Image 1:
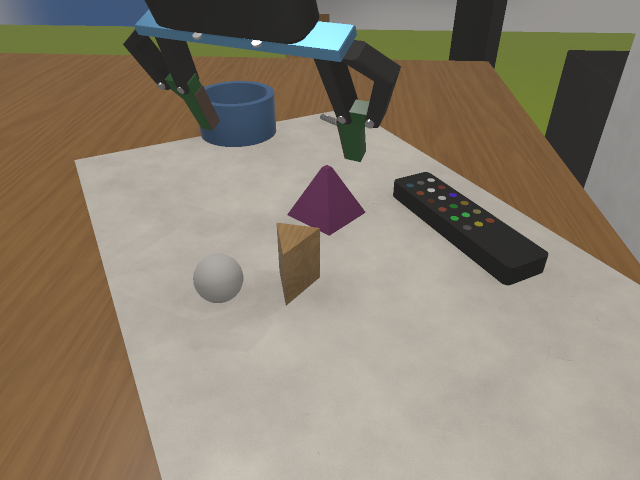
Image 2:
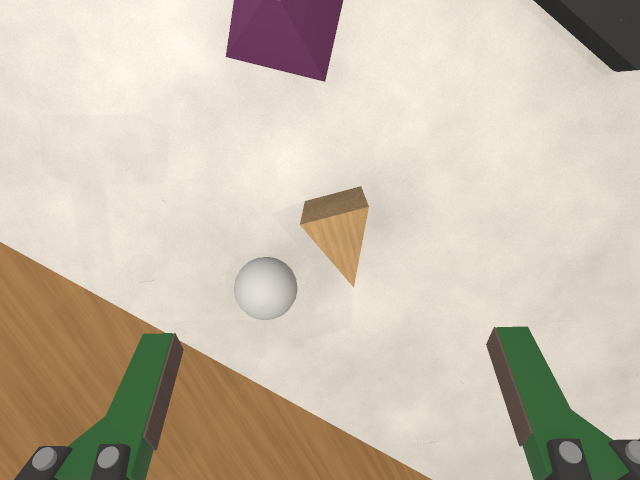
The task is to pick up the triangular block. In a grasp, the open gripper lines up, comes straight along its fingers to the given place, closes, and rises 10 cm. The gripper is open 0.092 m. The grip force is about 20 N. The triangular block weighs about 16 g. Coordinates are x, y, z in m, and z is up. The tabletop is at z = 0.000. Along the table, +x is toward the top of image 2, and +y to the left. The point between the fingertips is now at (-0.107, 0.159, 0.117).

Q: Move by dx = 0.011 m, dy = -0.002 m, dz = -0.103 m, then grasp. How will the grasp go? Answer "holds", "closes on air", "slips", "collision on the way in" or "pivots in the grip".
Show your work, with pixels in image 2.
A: Open fingertips: (247, 214) and (423, 209)
Their height above the table: 0.014 m
Way in: clear.
The fingers overlap it by 0.036 m from their tips.
Width at the pads: 0.029 m
Once gripped, the pads press on it about 5° from head-on.
Weight: about 16 g
Center of mass: (339, 226)
The pads can hold that.
Answer: holds
